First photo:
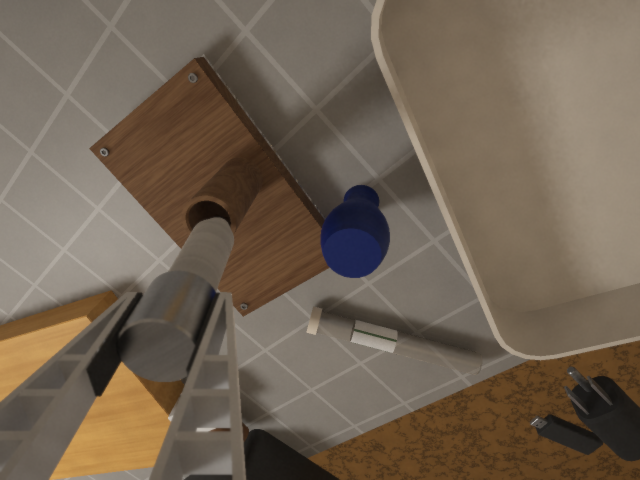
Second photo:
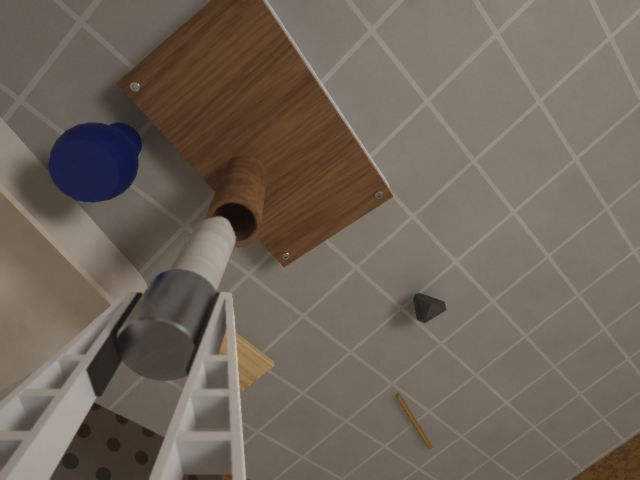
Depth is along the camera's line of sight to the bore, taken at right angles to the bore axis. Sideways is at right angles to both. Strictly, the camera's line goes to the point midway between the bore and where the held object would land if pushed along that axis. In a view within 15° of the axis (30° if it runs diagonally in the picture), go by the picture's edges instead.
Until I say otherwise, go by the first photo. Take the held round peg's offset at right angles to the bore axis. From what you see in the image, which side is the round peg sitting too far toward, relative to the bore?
The right
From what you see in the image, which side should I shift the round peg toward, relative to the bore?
The left
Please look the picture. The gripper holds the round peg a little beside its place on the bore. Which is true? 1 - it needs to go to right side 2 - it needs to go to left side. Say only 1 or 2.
2
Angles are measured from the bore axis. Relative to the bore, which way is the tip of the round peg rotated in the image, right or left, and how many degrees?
Left, 4 degrees
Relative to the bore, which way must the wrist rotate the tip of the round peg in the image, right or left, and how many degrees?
Right, 4 degrees
